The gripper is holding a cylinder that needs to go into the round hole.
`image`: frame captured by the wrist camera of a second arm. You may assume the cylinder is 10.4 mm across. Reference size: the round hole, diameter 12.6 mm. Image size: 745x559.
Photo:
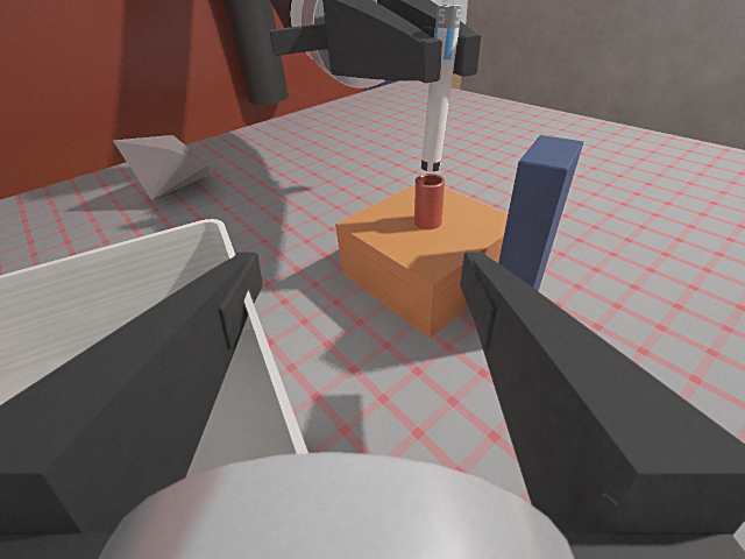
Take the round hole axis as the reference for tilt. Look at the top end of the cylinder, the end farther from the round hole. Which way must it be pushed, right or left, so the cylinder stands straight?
Left
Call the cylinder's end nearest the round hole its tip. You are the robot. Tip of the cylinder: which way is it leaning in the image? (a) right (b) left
b
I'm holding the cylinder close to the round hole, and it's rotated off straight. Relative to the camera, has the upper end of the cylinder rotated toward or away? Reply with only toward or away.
away
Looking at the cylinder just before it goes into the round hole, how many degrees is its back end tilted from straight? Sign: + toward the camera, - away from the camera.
-2°
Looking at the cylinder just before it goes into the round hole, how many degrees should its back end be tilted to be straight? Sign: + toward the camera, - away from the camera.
+2°
